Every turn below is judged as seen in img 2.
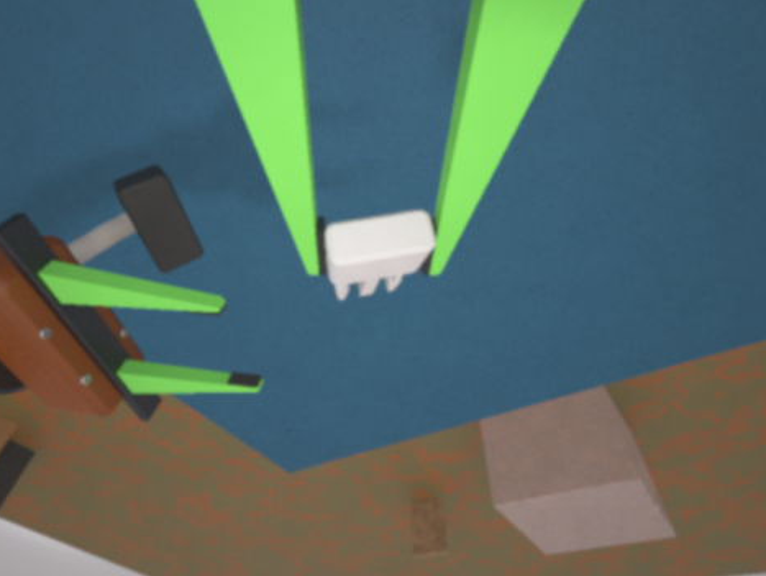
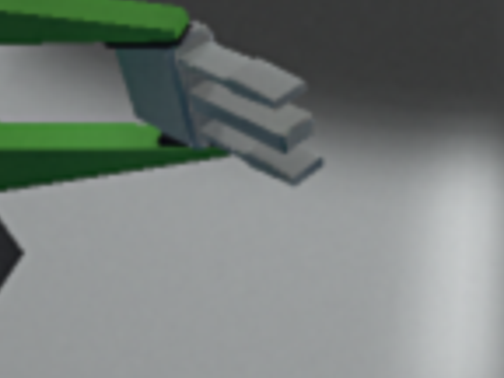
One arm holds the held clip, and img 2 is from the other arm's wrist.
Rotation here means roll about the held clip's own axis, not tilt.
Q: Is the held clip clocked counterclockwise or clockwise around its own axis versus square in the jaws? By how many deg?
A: 11° clockwise
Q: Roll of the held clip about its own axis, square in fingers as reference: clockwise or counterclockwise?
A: clockwise
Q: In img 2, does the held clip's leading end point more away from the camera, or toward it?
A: toward
